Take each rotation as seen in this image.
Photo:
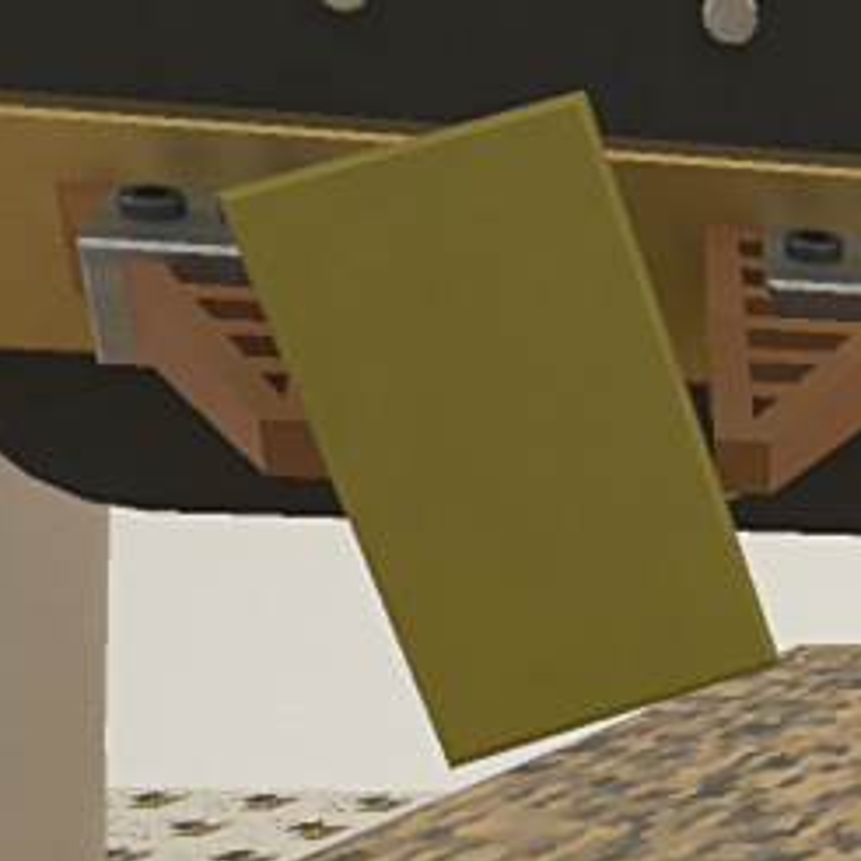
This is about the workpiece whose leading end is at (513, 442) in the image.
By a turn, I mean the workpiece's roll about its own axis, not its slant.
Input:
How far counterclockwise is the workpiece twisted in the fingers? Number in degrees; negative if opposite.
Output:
+19

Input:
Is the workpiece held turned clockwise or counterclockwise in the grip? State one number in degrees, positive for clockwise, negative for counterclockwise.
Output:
-19
